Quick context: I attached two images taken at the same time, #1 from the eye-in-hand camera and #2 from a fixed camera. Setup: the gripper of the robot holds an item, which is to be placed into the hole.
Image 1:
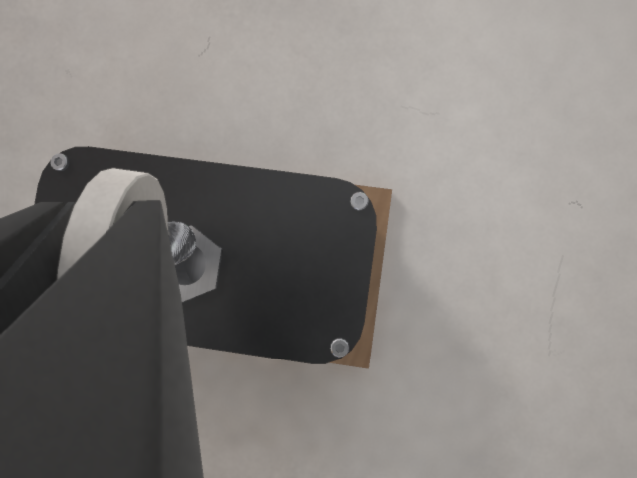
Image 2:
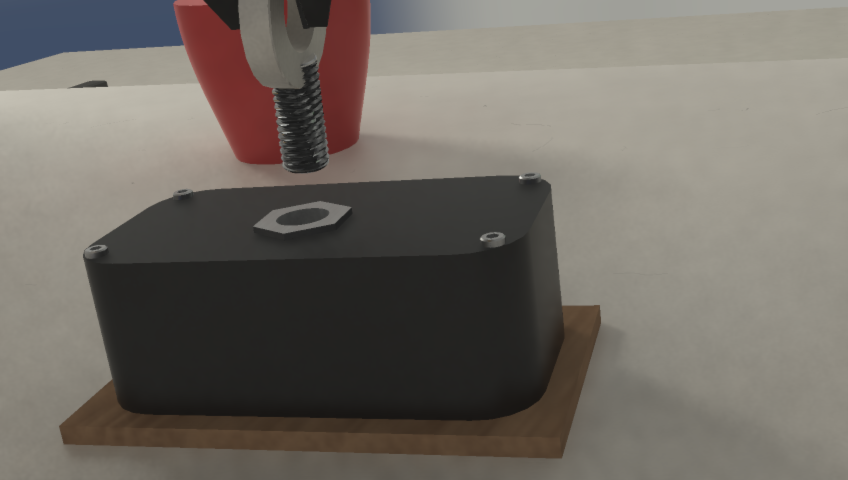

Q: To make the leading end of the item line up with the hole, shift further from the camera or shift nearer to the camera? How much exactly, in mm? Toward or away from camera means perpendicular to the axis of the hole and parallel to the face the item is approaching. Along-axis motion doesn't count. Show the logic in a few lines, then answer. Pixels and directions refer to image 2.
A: Image 2: tip at [306, 164], hole at [302, 216]
Image 1: tip at [176, 241], hole at [185, 264]
Let g be the gap along the axis, d the offset away from image 2's camera, and s the offset to the right in image 2
s ≈ 2.5 mm
In image 2 it looks 10.6 mm out along the axis: 0.96 g + 0.28 d = 10.6
In image 1 it looks -5.3 mm across the axis (down is positive): -0.94 d - 0.33 s = -5.3
Solving: g = 9.7 mm, d = 4.8 mm
Answer: 4.8 mm nearer
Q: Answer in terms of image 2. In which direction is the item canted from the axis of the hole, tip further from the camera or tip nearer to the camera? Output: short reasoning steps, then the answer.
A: If it were straight, the item would be seen about 76° from end-on
It's seen about 66° from end-on
Its rear end leans 76 - 66 = 10° nearer to the camera, so its tip points further from the camera
Answer: Further
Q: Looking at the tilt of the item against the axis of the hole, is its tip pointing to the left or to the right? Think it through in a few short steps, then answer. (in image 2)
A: Tip at [306, 164]
30 mm back along its center line: [287, 24]
If it were straight, that would be at [282, 19]
The difference has a component of 4.7 px to the right
At about 5.12 px/mm, that's 4.7 / 5.12 = 0.9 mm
Its rear end leans asin(0.9 / 30) = 2° that way, so its tip points to the left
Answer: Left
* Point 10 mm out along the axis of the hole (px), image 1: [171, 263]
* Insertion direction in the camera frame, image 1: [0.05, 0.08, 1.00]
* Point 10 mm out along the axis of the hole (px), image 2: [294, 170]
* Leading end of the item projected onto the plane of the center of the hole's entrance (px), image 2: [313, 208]
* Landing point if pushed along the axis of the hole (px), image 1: [189, 243]
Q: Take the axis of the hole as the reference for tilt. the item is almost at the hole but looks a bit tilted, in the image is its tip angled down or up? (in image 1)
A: its tip is angled up.
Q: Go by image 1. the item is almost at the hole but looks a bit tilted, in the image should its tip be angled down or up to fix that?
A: its tip should be angled down.
